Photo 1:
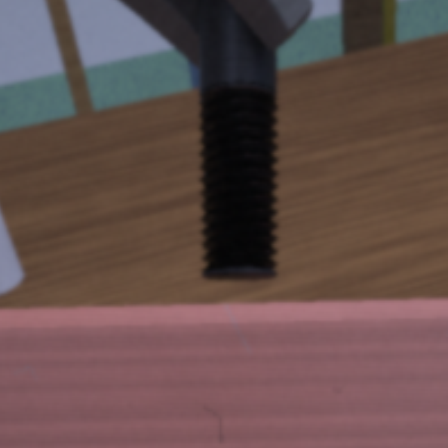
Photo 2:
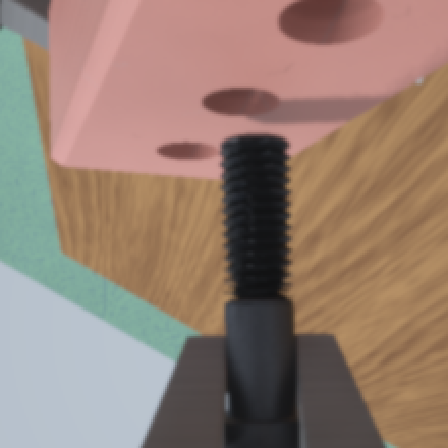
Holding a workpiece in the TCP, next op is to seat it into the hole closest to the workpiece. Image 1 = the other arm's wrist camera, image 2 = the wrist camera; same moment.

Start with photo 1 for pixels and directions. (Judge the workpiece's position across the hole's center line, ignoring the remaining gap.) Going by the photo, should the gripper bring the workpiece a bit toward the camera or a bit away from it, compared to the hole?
A bit toward the camera, 3.8 mm.
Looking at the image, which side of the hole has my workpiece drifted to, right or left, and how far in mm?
Right, 3.9 mm
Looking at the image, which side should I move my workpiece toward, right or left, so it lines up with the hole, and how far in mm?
Left, 3.9 mm
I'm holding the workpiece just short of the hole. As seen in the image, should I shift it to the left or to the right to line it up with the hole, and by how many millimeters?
To the left, 3.9 mm
